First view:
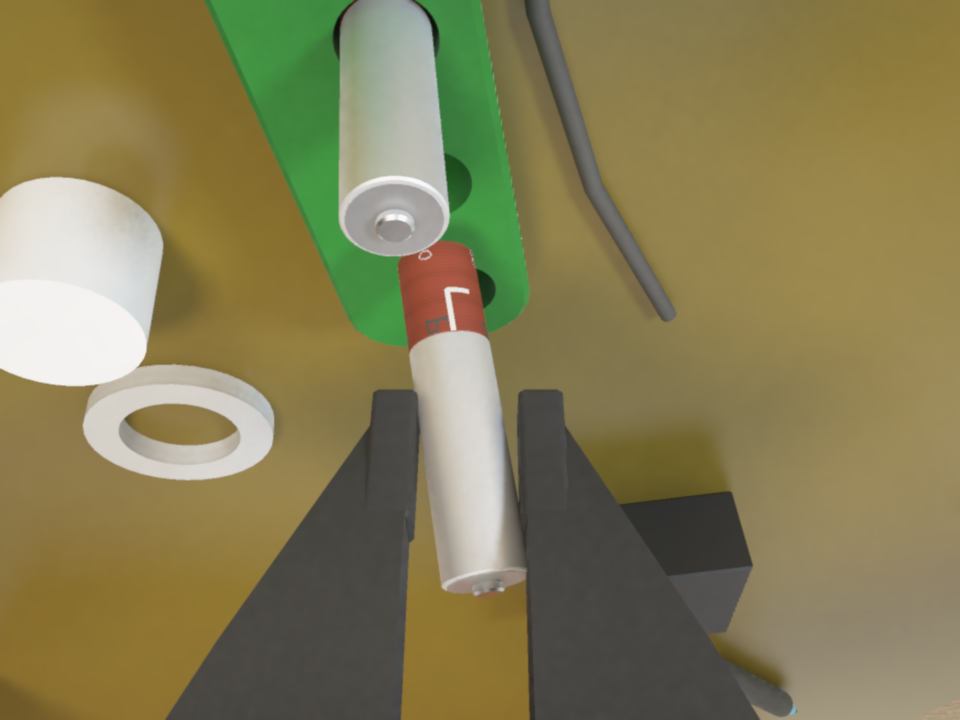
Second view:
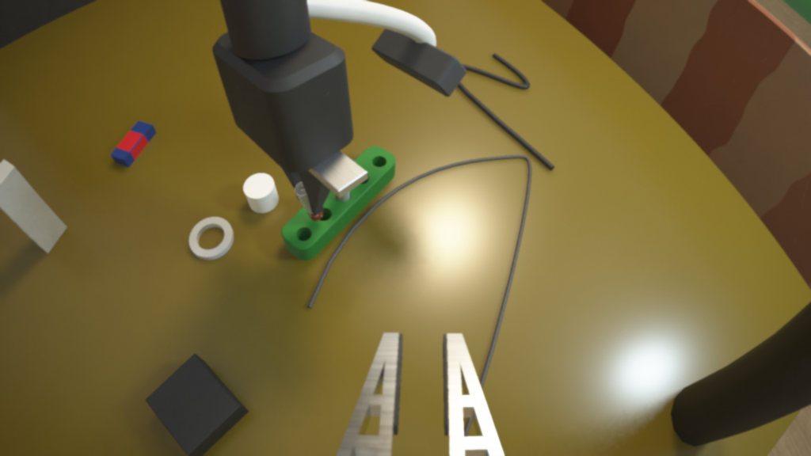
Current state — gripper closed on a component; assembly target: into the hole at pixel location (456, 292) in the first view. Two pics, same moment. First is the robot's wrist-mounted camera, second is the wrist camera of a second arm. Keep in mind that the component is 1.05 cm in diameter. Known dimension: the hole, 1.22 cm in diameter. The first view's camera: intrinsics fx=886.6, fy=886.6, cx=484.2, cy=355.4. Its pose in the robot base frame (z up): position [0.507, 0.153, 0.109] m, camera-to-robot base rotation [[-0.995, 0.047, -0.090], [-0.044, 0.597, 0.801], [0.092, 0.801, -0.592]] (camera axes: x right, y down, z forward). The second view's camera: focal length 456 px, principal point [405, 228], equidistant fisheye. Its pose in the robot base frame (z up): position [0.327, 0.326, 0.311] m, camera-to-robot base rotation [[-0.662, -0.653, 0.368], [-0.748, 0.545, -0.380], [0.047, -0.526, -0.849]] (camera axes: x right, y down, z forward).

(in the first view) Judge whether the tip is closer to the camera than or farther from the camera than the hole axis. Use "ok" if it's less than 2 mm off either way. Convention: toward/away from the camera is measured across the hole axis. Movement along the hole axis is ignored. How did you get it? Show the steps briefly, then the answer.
The first view: tip at [435, 260], hole at [456, 292]
The second view: tip at [316, 214], hole at [303, 233]
Let g be the gap along the axis, d the offset away from the first view's camera, and s the offset to the right in the first view
s ≈ -2.7 mm
In the first view it looks -4.6 mm out along the axis: 0.76 g + 0.65 d + 0.01 s = -4.6
In the second view it looks 12.8 mm across the axis (right is positive): -0.9 d + 0.43 s = 12.8
Solving: g = 7.2 mm, d = -15.5 mm
Final answer: closer
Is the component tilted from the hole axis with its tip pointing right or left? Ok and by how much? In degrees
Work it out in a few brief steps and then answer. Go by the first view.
Tip at [435, 260]
30 mm back along its center line: [468, 468]
If it were straight, that would be at [450, 450]
The difference has a component of 16.6 px right
At about 8.41 px/mm, that's 16.6 / 8.41 = 2.0 mm
Its tail end leans asin(2.0 / 30) = 4° that way, so its tip points left
Final answer: left, 4°
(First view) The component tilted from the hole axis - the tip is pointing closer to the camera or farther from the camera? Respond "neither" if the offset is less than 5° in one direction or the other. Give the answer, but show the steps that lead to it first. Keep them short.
Tip at [435, 260]
30 mm back along its center line: [468, 468]
If it were straight, that would be at [450, 450]
The difference has a component of 23.3 px farther from the camera
At about 4.2 px/mm, that's 23.3 / 4.2 = 5.5 mm
Its tail end leans asin(5.5 / 30) = 11° that way, so its tip points closer to the camera
Final answer: closer
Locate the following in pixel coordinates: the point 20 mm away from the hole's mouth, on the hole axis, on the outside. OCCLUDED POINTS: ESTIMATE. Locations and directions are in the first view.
[467, 399]
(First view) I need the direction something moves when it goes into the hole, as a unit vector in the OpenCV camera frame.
[-0.09, -0.80, 0.59]
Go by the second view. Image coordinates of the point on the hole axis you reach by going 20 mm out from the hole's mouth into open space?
[300, 219]
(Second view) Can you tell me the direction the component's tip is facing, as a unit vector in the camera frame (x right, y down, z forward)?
[0.04, 0.37, 0.93]
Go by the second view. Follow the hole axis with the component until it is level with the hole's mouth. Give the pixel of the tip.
[317, 219]
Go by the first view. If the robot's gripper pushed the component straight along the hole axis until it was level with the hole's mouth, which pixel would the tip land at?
[432, 222]
